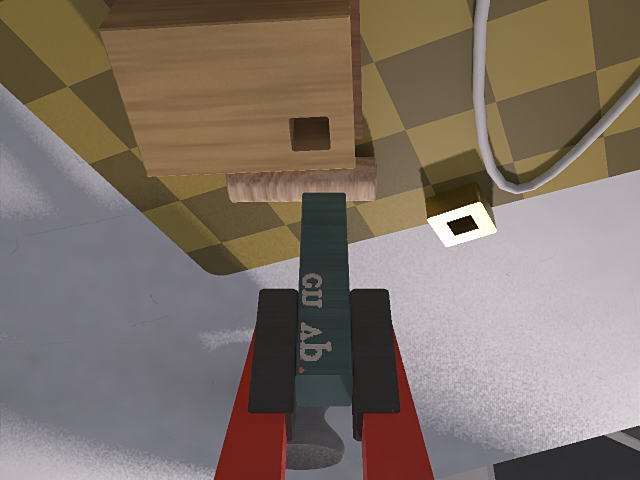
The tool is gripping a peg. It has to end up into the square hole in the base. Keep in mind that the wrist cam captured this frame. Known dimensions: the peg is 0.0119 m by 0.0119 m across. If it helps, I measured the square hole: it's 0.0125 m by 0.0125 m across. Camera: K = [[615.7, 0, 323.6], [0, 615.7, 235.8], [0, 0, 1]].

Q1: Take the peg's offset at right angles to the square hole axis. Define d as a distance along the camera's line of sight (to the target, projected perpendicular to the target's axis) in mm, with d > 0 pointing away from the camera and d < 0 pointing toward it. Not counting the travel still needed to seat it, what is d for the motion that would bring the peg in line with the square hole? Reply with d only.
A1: -2.9
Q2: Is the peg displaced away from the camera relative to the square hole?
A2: Yes
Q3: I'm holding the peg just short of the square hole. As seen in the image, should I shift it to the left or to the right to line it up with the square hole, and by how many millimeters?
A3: To the left, 5.1 mm
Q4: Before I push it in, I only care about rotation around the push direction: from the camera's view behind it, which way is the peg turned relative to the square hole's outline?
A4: Clockwise
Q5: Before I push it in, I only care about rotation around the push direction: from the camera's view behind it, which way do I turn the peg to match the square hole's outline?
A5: Counterclockwise
